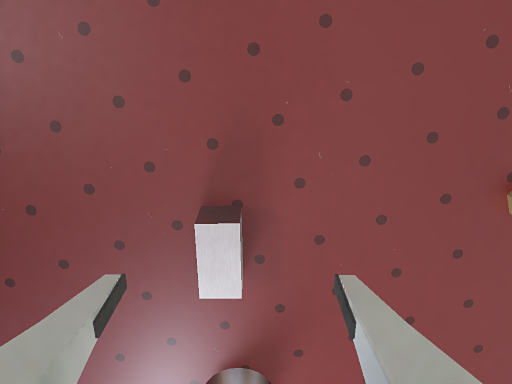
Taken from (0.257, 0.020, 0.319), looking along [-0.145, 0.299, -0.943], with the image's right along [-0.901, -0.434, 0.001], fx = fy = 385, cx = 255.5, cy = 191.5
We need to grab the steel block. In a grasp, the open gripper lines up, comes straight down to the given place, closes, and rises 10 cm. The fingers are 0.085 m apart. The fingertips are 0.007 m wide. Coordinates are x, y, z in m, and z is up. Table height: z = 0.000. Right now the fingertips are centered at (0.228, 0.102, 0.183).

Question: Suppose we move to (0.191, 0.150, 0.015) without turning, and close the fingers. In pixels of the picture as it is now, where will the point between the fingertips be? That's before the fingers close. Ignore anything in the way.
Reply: (258, 233)

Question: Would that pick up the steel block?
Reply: No.
